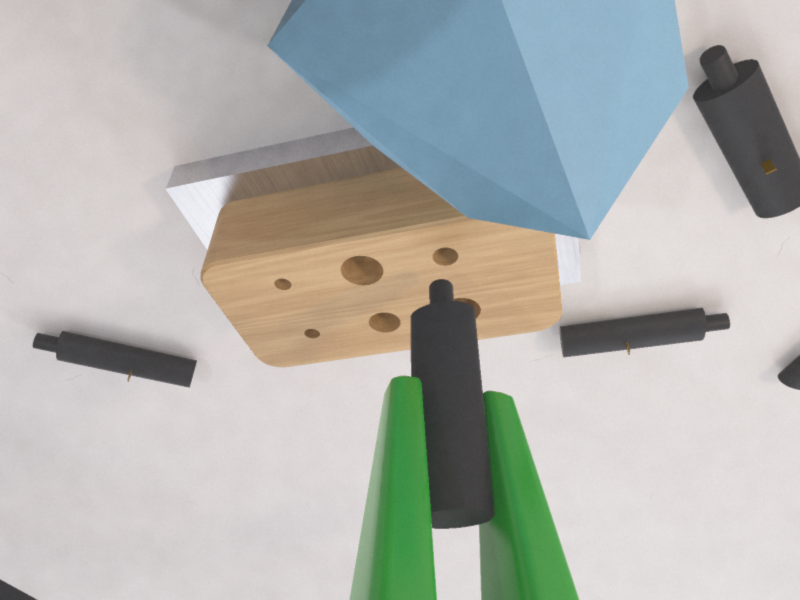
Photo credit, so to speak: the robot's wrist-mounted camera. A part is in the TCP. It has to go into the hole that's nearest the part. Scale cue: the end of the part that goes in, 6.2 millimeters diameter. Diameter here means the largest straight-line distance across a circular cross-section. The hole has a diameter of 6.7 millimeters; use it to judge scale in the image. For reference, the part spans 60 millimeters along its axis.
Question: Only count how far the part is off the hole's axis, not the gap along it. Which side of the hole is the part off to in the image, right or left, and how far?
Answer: Left, 1 mm
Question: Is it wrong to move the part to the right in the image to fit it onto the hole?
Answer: No
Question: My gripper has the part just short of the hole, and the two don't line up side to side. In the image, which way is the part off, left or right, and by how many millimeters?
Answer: Left, 1 mm
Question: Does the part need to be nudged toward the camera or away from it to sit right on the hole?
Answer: Toward it
